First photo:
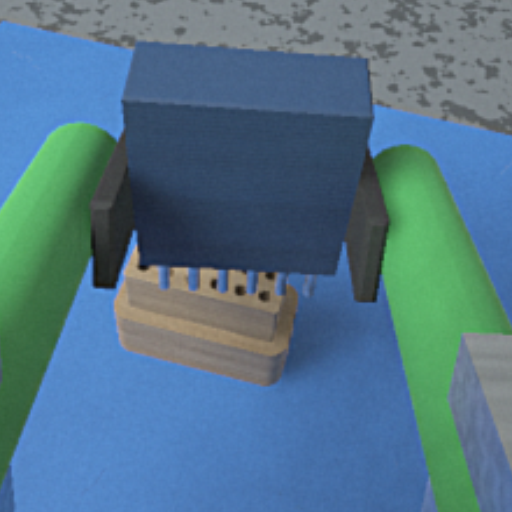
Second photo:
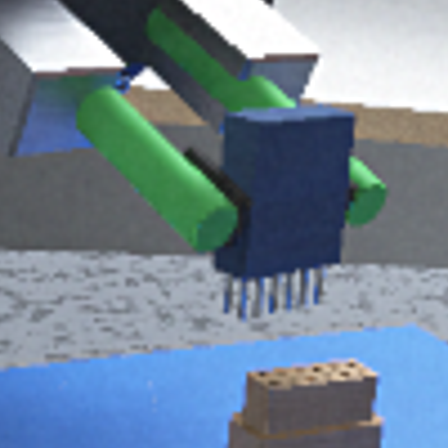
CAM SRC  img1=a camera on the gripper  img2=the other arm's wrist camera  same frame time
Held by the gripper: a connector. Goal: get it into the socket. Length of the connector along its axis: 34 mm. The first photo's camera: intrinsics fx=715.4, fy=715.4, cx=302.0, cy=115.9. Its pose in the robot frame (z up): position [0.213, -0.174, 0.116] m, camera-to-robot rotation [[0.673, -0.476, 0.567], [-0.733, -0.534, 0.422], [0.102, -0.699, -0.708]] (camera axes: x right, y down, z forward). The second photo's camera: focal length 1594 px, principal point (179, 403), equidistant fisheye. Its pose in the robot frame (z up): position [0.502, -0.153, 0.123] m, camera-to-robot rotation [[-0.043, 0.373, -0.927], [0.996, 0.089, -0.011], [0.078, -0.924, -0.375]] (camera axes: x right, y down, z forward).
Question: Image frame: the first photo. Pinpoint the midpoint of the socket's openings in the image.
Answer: (208, 269)
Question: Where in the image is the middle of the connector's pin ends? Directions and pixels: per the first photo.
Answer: (237, 276)
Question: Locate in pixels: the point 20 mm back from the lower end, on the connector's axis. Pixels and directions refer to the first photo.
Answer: (245, 172)
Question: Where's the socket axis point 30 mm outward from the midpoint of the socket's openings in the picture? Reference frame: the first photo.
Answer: (210, 121)
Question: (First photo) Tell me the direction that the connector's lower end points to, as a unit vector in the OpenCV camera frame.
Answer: [-0.10, 0.70, 0.71]
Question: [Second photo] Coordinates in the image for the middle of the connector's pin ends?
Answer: (272, 308)
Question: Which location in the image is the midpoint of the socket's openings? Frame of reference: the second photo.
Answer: (313, 373)
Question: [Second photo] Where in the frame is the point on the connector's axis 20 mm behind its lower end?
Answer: (284, 193)
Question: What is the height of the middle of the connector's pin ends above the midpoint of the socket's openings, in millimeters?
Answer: 10.2
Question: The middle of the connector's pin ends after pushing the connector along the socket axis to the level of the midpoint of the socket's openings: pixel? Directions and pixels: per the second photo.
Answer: (266, 364)
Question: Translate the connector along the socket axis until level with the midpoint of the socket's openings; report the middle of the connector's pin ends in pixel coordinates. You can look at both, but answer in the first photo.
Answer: (235, 317)
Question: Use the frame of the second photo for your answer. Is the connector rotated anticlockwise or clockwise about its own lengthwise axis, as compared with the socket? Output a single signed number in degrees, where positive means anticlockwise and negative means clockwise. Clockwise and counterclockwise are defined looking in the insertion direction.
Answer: 13
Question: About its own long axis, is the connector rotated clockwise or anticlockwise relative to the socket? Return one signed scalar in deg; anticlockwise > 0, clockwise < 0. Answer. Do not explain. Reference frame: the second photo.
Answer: 13
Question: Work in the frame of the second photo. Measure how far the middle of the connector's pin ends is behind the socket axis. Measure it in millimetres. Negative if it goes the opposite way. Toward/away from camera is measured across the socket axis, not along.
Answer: 1.9
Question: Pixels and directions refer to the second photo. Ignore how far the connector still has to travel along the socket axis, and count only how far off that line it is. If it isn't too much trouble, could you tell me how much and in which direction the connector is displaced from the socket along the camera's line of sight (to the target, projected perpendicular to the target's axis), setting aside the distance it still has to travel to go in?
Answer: 1.9 mm away from the camera
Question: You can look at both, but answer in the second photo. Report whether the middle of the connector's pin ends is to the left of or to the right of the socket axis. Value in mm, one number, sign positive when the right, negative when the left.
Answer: -8.0
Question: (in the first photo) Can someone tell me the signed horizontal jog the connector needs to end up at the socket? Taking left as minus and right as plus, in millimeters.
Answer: -3.9 mm
